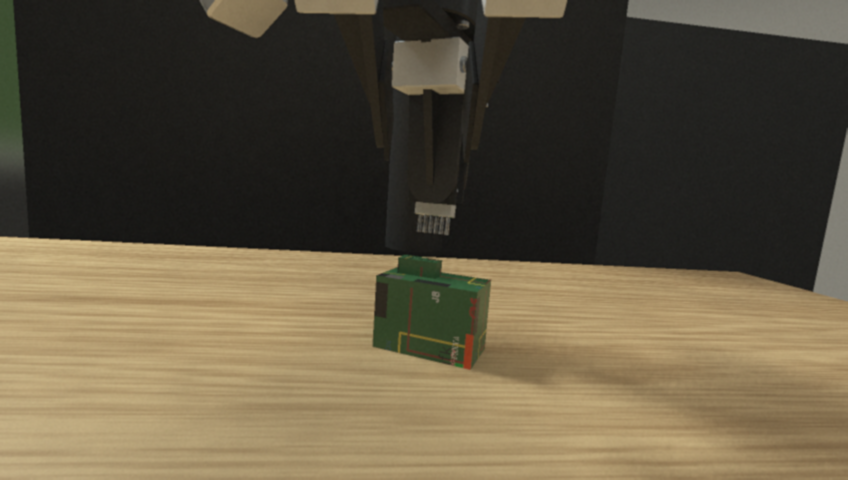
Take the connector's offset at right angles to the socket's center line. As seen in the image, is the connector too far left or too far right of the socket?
Too far right
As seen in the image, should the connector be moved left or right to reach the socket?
Left
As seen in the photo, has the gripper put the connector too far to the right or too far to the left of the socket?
It has put it too far to the right.
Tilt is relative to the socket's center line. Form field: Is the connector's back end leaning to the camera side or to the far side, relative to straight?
The back end leans 7.9° to the far side.
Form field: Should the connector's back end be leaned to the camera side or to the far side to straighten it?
The back end should be leaned 7.9° to the camera side.
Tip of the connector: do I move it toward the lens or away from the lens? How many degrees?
Away from the lens, 7.9°
